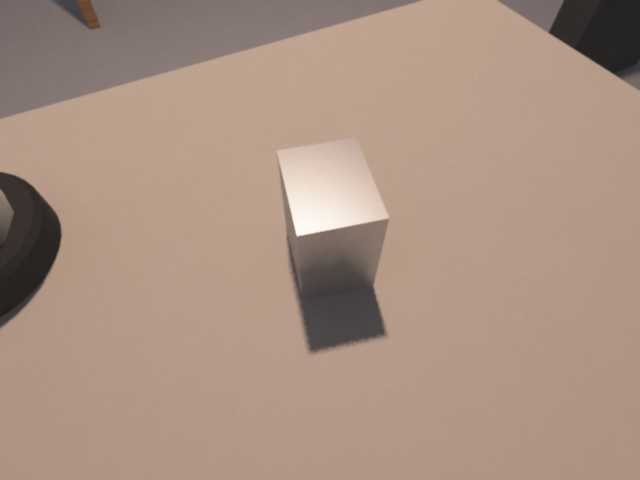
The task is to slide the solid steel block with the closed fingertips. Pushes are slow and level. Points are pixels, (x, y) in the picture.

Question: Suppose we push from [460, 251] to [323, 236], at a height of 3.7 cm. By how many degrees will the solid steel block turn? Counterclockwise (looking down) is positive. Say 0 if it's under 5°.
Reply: -43
